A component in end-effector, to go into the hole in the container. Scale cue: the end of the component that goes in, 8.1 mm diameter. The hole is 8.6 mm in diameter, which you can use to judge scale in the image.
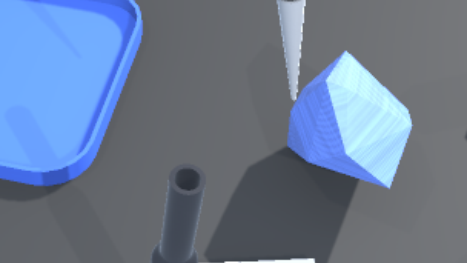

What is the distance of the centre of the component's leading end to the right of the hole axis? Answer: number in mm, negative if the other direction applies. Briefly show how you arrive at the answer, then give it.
Leading end at (293, 98), hole at (187, 179)
Gap along the axis ≈ 15.9 mm
Pushed straight in, it lands at (284, 128)
Its miss has a component of 82.0 px to the right
Scale that way ≈ 3.02 px/mm
Offset = 82.0 / 3.02 = 27.2 mm
Answer: 27.2
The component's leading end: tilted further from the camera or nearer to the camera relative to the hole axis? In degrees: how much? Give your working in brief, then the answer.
Leading end at (293, 98)
30 mm back along its center line: (292, 32)
If it were straight, that would be at (314, 32)
The difference has a component of 3.5 px nearer to the camera
At about 2.46 px/mm, that's 3.5 / 2.46 = 1.4 mm
Its rear end leans asin(1.4 / 30) = 3° that way, so its leading end points further from the camera
Answer: 3° further
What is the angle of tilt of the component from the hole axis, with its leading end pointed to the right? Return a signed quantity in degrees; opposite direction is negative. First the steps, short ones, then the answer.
Leading end at (293, 98)
30 mm back along its center line: (292, 32)
If it were straight, that would be at (314, 32)
The difference has a component of 21.7 px to the left
At about 3.42 px/mm, that's 21.7 / 3.42 = 6.3 mm
Its rear end leans asin(6.3 / 30) = 12° that way, so its leading end points to the right
Answer: 12
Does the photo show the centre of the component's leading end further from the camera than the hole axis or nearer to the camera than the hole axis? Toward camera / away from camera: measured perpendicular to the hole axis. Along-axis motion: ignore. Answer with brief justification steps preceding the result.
Leading end at (293, 98), hole at (187, 179)
Gap along the axis ≈ 15.9 mm
Pushed straight in, it lands at (284, 128)
Its miss has a component of 72.0 px further from the camera
Scale that way ≈ 2.43 px/mm
Offset = 72.0 / 2.43 = 29.6 mm
Answer: further
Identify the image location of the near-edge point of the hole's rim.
(184, 189)
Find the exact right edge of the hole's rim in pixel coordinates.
(200, 182)
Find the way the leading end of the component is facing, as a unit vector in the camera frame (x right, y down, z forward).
[0.11, 0.51, 0.85]
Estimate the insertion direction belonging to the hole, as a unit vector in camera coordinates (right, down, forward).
[-0.11, 0.51, 0.85]
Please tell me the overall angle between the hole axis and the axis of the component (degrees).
12
